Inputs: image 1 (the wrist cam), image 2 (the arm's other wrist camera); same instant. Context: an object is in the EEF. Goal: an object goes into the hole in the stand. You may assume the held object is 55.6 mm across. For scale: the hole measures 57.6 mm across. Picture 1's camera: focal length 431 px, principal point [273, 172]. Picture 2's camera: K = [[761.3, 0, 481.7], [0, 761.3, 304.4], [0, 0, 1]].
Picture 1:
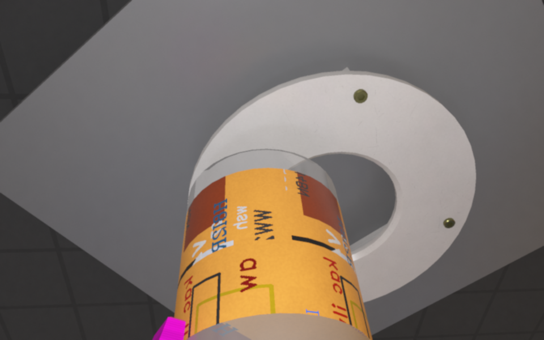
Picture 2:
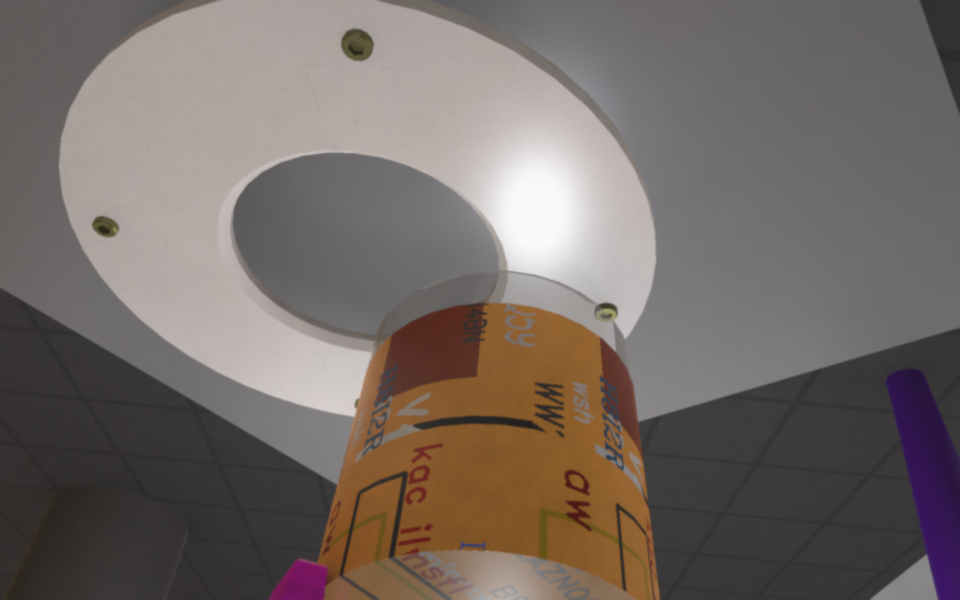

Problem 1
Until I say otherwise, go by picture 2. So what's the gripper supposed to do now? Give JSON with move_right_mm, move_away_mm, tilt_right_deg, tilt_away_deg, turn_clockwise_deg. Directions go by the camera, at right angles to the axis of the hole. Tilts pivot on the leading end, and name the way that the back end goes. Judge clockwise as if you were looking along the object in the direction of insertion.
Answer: {"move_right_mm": -32.4, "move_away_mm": -11.8, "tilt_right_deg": 0, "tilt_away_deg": 9, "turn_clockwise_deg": 0}

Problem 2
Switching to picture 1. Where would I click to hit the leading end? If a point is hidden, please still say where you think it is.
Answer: [262, 202]

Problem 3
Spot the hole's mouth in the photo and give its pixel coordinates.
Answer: [332, 214]

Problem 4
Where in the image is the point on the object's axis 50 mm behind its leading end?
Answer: [270, 324]

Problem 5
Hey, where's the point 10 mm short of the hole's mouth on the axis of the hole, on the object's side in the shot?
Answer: [337, 229]

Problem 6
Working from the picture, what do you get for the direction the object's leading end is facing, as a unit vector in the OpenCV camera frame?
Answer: [-0.06, -0.67, 0.74]

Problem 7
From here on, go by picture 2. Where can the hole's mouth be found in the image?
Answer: [363, 266]

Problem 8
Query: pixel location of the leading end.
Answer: [500, 365]

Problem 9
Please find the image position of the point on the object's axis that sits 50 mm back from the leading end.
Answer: [487, 576]

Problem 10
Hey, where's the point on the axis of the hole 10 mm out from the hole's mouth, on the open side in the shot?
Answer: [354, 302]

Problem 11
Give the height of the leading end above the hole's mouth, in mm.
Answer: 11.6 mm

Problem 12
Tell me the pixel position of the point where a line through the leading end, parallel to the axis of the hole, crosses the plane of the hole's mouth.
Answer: [503, 324]

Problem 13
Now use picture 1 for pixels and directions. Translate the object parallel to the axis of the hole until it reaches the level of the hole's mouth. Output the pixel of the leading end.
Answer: [260, 185]
